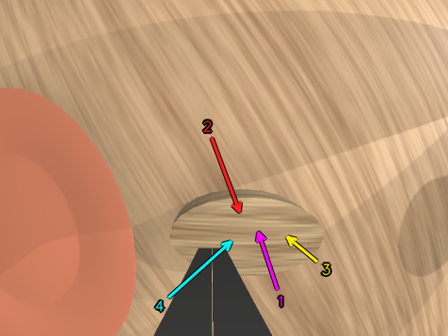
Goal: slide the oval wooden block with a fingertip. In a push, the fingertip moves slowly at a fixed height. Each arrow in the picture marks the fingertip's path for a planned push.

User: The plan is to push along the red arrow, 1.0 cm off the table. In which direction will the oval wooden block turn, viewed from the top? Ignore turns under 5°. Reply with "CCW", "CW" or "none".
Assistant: none
